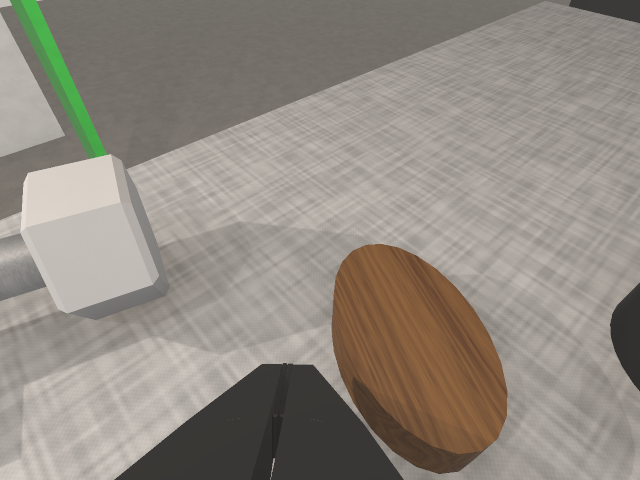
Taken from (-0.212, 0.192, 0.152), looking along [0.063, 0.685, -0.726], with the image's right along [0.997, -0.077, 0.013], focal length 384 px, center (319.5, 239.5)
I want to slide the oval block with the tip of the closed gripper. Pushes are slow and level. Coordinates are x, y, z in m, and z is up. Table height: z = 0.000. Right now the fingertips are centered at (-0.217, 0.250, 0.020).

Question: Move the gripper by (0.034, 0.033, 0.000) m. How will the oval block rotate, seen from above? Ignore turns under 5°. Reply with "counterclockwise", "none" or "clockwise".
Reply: clockwise

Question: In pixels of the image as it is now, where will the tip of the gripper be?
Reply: (368, 297)

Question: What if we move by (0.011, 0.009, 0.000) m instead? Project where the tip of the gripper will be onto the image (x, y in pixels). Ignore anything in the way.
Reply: (316, 353)

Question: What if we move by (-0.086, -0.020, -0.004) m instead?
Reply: (13, 467)

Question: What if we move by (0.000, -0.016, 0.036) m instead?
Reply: (282, 384)

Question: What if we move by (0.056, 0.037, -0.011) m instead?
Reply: (412, 302)

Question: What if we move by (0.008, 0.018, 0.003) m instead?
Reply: (308, 331)
